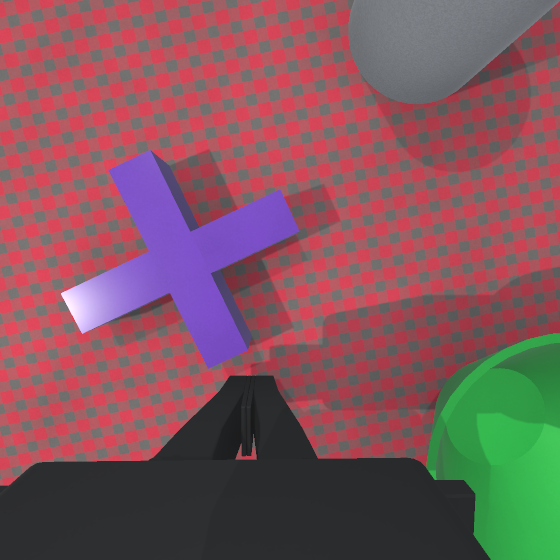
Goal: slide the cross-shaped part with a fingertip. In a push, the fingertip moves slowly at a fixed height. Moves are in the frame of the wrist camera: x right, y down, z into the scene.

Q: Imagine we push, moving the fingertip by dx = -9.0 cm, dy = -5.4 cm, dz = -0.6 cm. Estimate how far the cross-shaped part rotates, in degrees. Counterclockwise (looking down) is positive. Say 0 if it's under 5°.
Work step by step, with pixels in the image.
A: The push goes from (251, 395) to (41, 274).
In the image, it goes mostly left.
The center of mass is at (187, 261).
The push's line passes below the center of mass.
Pushing left, below the center of mass, turns it clockwise.
Answer: -49

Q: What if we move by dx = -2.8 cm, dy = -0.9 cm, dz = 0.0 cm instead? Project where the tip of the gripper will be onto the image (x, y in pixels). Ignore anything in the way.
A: (190, 375)

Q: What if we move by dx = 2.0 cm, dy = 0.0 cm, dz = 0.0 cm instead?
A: (296, 394)
